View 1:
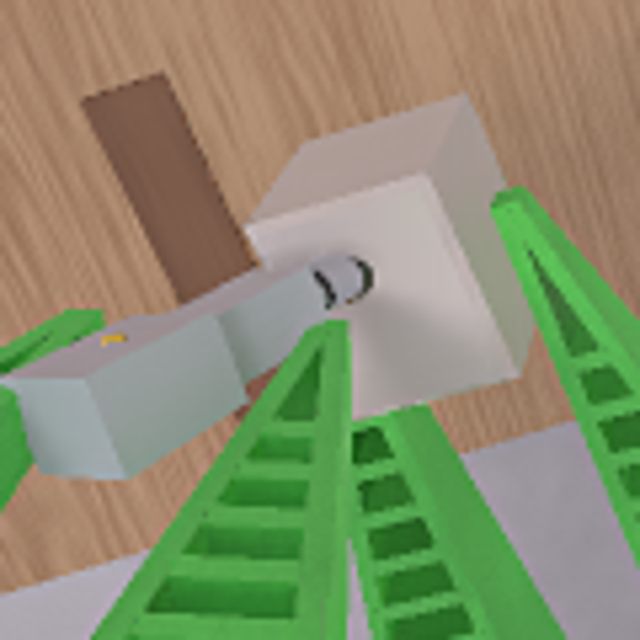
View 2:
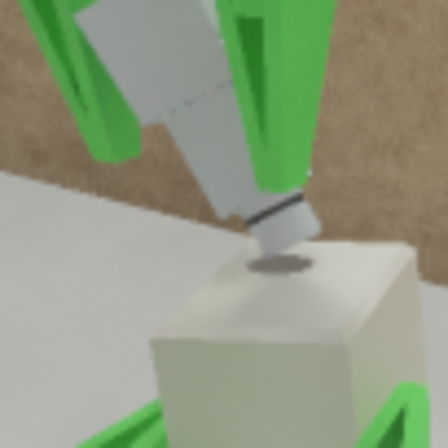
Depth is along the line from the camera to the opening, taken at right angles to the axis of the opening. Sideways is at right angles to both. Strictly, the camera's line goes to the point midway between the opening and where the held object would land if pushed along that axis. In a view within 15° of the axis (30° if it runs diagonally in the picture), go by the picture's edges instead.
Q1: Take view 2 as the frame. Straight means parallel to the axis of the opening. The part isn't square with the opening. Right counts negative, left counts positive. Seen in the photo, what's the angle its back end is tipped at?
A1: 21°
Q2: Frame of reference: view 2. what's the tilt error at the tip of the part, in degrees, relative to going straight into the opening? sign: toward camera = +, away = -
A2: +21°
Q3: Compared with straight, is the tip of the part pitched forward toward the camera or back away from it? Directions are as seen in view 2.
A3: The tip is pitched forward toward the camera.
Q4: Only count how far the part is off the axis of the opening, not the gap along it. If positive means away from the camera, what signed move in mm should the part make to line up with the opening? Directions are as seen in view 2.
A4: -1 mm
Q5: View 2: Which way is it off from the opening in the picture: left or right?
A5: Right
